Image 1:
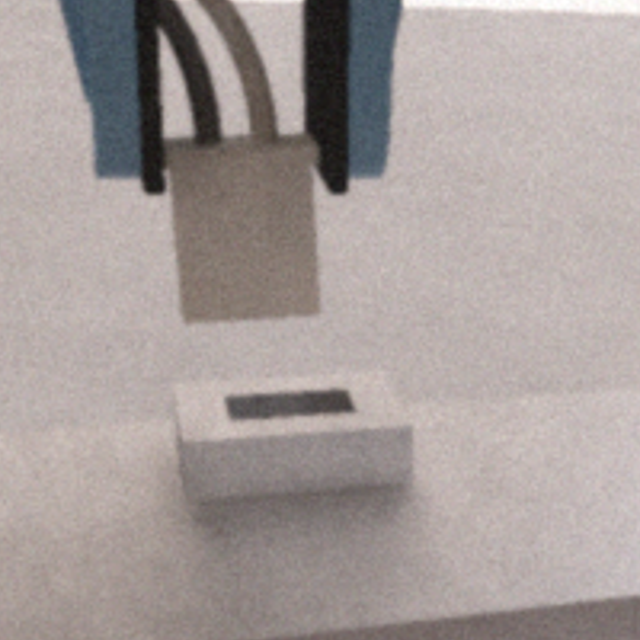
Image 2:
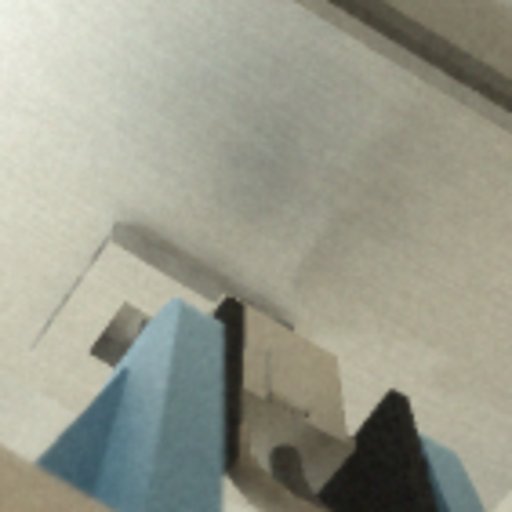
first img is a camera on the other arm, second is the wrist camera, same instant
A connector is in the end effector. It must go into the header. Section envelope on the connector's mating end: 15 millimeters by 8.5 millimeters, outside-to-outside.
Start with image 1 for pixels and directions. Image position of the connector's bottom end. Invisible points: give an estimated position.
[250, 310]
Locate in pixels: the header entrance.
[290, 404]
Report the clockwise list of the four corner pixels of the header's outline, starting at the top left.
[223, 396], [346, 388], [357, 412], [229, 421]
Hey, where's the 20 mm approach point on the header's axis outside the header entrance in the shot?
[284, 253]
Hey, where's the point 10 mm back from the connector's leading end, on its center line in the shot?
[243, 225]
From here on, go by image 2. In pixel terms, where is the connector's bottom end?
[259, 351]
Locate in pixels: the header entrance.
[158, 358]
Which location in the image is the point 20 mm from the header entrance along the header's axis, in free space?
[142, 431]
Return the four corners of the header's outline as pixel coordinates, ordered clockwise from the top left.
[125, 300], [229, 362], [190, 412], [87, 352]
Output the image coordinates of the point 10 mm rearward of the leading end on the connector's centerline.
[258, 395]
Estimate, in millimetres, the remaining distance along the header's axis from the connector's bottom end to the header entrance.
17.5 mm
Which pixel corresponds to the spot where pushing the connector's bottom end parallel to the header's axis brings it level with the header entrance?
[260, 293]
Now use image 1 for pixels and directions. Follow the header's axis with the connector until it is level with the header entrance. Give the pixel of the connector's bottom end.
[256, 450]
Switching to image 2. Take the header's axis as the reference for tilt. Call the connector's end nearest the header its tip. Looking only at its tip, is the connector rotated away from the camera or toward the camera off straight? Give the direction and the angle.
Toward the camera, 3°
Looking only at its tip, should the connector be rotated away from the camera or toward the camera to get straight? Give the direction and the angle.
Away from the camera, 3°
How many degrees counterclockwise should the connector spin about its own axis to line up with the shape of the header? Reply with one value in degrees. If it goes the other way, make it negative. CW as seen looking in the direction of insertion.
1
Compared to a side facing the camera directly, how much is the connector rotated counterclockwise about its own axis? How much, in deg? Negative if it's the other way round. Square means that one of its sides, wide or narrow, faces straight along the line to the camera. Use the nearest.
-34
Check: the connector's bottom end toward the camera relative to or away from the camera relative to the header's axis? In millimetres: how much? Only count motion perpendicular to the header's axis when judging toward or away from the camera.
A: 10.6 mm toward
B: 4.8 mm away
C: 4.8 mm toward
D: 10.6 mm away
A
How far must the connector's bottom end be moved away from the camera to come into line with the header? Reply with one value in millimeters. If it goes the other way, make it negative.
10.6
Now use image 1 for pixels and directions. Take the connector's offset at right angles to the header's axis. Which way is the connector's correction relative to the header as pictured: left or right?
Right
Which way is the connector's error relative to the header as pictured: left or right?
Left
